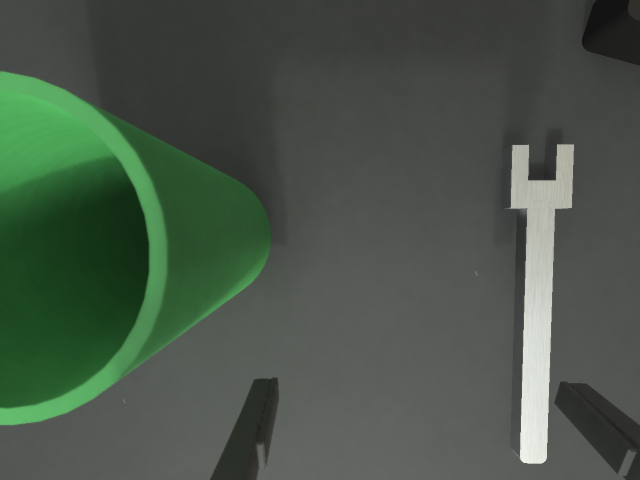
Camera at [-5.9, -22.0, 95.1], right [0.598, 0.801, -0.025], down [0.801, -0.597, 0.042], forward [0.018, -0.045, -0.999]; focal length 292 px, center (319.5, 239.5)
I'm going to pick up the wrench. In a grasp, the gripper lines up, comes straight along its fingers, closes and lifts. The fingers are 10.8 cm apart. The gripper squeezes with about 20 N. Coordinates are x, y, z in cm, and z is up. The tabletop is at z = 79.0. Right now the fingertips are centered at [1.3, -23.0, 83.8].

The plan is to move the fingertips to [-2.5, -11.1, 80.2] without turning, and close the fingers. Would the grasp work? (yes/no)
no
